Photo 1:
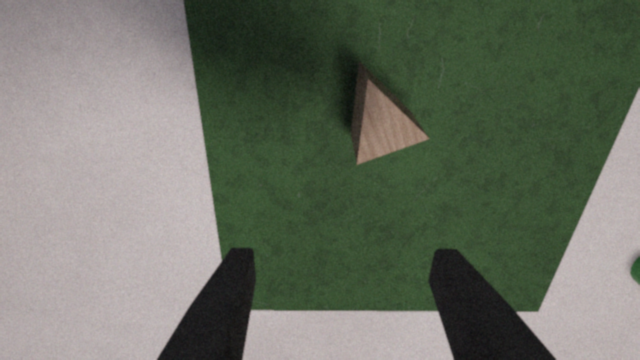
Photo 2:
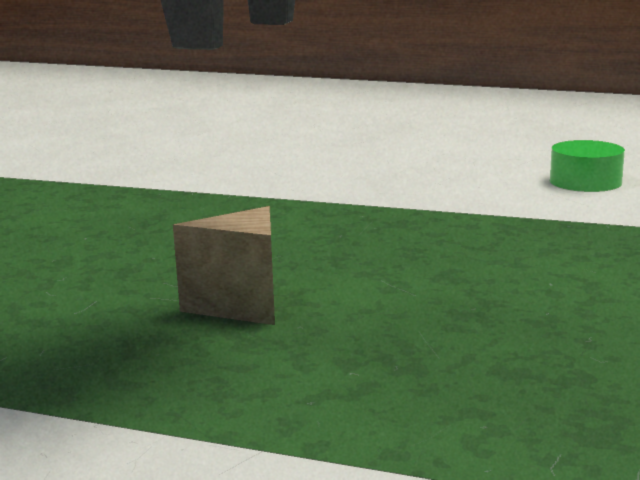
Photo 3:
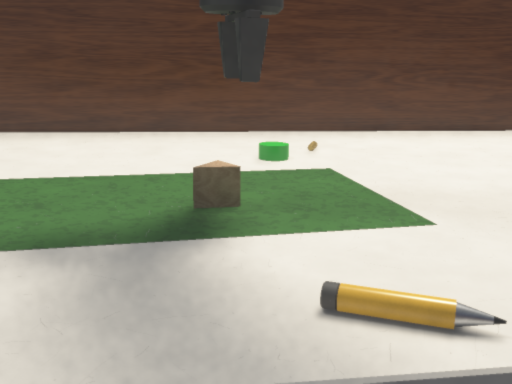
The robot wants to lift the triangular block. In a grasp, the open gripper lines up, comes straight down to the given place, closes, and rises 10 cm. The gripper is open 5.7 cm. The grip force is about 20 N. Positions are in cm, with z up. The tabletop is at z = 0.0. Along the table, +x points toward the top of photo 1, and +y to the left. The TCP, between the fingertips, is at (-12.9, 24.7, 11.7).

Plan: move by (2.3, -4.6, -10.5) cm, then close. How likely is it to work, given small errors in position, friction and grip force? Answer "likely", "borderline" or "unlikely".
unlikely

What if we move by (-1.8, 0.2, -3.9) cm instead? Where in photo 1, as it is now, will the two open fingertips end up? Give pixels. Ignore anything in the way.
(265, 233) and (395, 234)

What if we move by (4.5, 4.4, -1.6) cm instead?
(103, 115) and (294, 117)
